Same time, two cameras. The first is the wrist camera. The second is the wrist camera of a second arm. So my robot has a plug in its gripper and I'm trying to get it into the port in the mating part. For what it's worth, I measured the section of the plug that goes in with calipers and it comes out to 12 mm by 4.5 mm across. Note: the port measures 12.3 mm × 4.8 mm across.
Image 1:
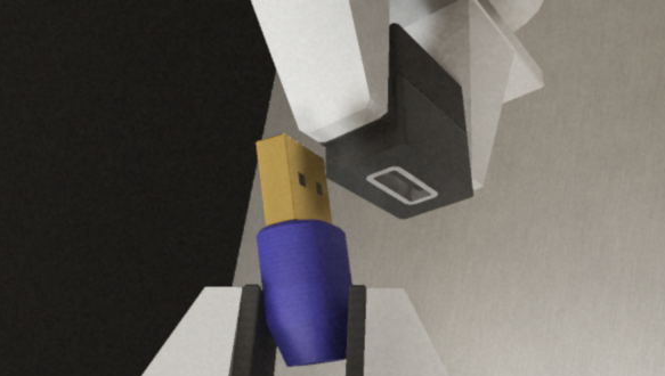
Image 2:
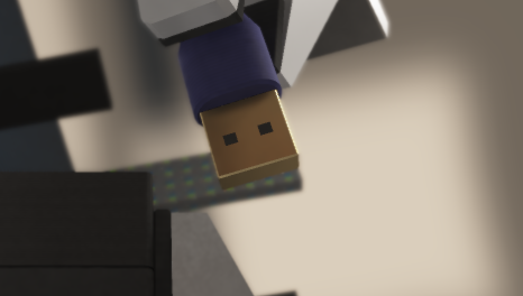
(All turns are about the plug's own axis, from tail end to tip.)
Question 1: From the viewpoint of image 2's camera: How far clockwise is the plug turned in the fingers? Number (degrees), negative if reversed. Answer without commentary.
19
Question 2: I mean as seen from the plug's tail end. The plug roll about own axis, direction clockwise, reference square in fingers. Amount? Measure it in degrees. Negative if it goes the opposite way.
-19
